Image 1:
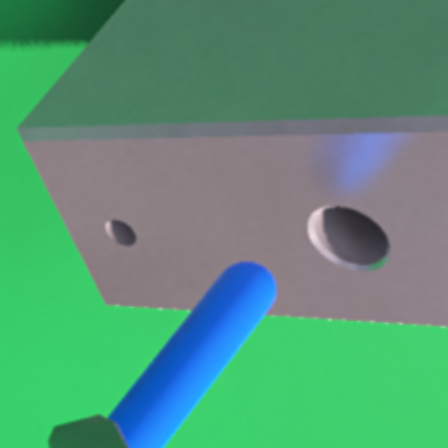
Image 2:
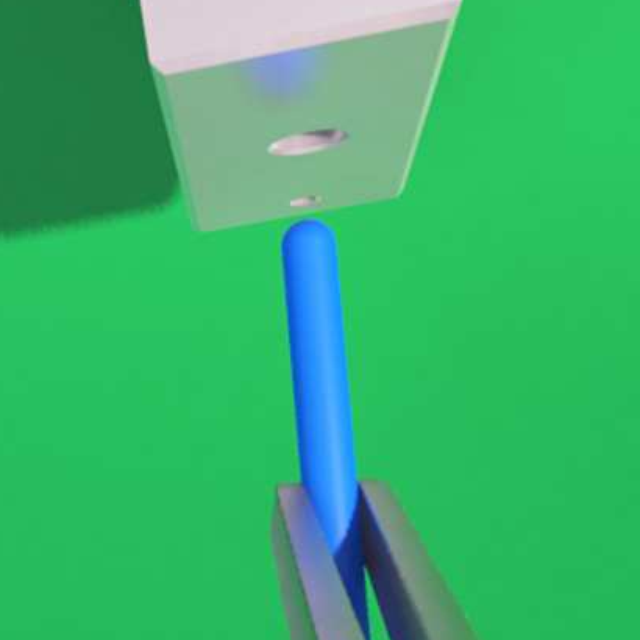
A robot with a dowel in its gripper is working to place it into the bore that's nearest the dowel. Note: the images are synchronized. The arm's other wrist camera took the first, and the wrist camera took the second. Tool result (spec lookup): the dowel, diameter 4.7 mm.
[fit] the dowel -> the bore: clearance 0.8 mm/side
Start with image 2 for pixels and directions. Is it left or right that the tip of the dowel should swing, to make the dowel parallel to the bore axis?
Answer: Left
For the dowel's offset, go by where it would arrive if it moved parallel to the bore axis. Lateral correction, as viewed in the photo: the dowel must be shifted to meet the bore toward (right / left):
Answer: Right
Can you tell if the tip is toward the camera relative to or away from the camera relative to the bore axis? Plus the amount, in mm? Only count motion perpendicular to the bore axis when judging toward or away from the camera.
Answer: Away, 4.6 mm
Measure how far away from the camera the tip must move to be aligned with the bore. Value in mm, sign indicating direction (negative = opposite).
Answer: -4.6
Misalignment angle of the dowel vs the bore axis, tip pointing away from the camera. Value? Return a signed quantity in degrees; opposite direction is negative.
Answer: +3
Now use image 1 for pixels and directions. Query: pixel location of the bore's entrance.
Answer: (348, 238)
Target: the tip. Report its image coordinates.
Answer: (258, 273)
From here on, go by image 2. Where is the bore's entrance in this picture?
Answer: (309, 142)
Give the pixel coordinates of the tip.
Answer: (306, 220)
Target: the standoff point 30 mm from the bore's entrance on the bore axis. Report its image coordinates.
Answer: (364, 486)
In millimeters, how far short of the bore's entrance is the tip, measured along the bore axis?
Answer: 5.7 mm
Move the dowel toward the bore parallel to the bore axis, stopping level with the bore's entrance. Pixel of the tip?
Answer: (296, 158)
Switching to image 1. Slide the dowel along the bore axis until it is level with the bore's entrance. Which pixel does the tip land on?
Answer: (292, 227)
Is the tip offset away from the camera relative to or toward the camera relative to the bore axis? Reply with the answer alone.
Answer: Away
